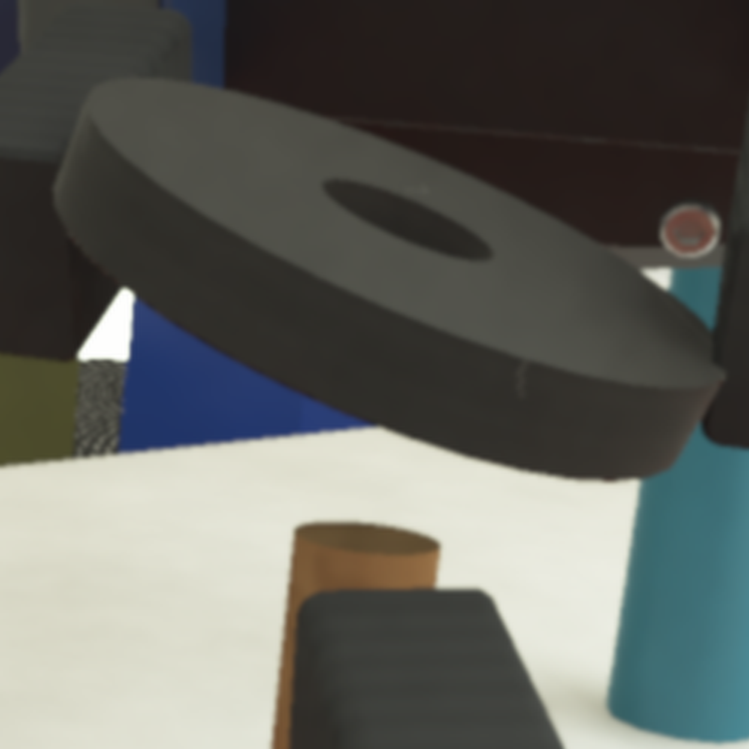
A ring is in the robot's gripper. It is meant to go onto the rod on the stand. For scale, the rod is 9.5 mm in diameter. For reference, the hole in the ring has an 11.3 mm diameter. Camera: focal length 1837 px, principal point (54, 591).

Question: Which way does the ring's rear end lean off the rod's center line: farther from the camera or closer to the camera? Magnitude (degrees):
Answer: closer, 10°

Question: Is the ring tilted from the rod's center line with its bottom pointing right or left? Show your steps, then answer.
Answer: Bottom at (366, 309)
10 mm back along its center line: (435, 160)
If it were straight, that would be at (384, 145)
The difference has a component of 51.5 px right
At about 16.72 px/mm, that's 51.5 / 16.72 = 3.1 mm
Its rear end leans asin(3.1 / 10) = 18° that way, so its bottom points left
Answer: left

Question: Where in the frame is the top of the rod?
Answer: (367, 537)

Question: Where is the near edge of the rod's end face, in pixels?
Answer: (365, 553)

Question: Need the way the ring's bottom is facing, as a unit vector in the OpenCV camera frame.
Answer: [-0.34, 0.83, 0.45]

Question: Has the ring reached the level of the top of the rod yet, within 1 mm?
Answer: no

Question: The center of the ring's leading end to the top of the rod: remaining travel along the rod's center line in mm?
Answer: 14.5 mm

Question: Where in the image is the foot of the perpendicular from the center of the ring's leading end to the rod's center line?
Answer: (393, 311)

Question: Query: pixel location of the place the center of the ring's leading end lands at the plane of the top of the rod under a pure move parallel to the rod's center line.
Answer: (340, 535)
